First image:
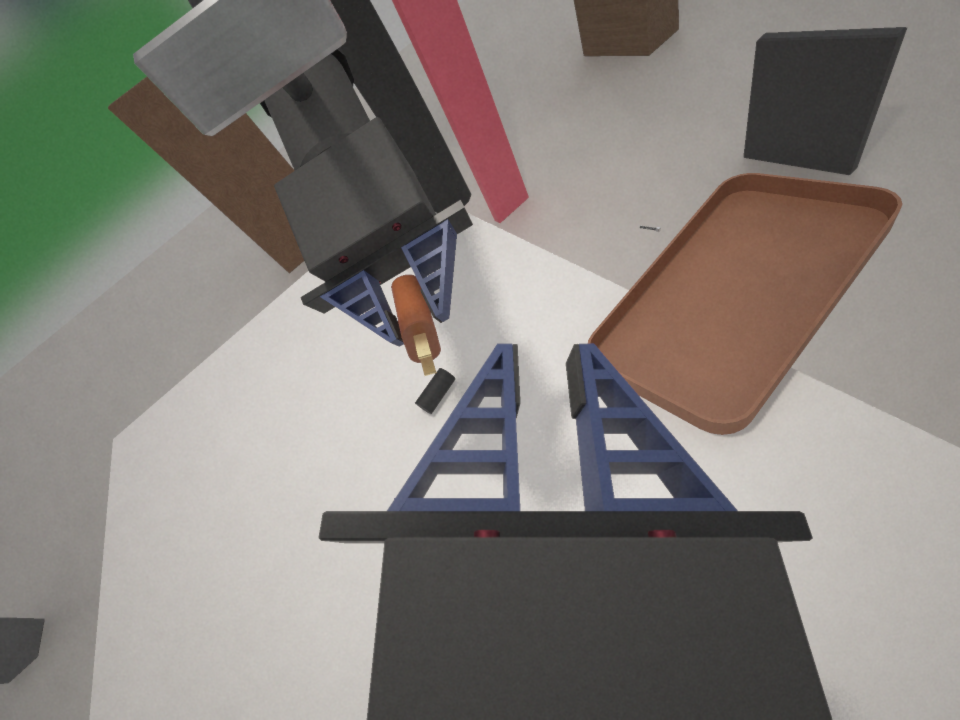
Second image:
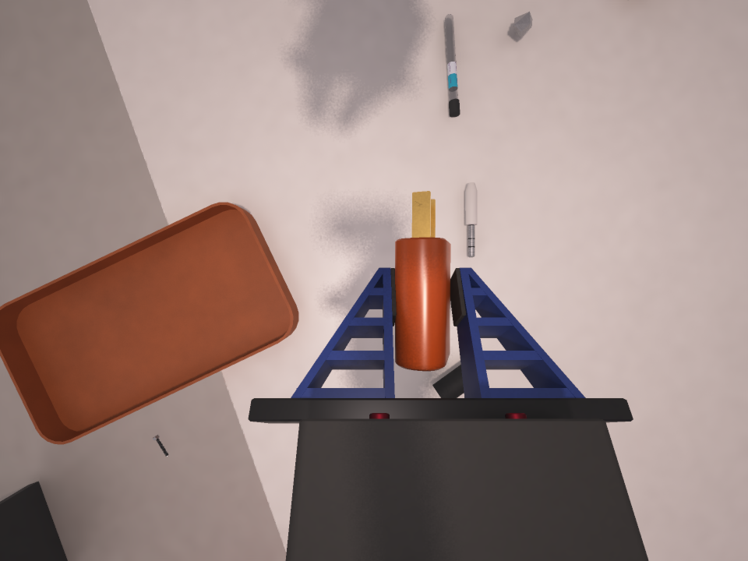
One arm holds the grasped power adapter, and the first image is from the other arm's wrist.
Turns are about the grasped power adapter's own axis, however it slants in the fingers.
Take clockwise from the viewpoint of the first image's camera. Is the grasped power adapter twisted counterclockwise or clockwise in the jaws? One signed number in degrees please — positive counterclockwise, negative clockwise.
-19

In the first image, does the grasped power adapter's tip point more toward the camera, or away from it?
Toward
